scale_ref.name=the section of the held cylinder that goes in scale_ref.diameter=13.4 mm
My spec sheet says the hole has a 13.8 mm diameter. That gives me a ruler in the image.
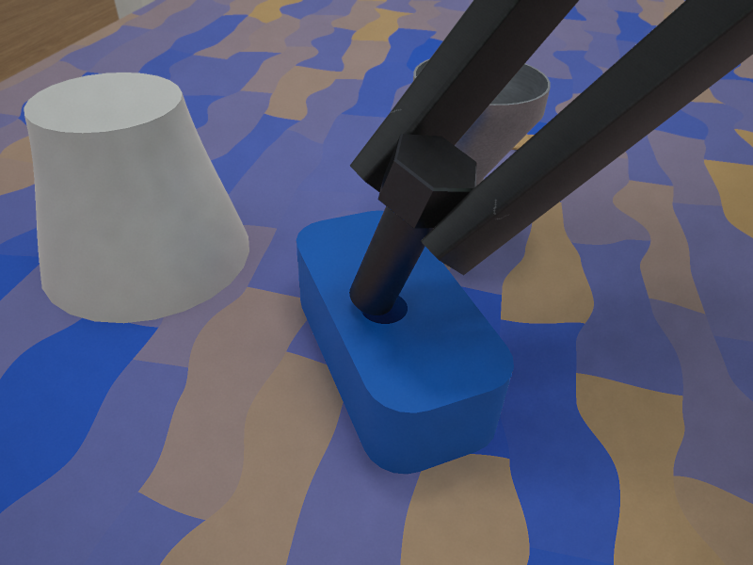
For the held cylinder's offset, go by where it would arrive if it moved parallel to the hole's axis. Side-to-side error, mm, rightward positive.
-4.0 mm
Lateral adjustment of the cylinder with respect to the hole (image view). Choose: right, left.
Right
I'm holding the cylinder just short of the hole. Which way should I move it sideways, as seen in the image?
Right.
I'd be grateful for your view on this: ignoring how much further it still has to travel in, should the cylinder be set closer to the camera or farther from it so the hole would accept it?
closer
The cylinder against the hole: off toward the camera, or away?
away
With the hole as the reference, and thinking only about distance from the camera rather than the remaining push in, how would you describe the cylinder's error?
Further from the camera than the target
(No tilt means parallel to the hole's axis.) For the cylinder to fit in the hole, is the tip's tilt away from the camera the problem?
Yes
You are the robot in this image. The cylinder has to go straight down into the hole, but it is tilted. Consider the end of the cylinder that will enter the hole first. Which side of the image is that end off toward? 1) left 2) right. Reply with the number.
1
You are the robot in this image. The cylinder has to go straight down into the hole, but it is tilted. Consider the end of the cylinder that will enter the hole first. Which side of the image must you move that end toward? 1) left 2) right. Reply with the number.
2
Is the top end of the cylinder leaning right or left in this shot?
Right.
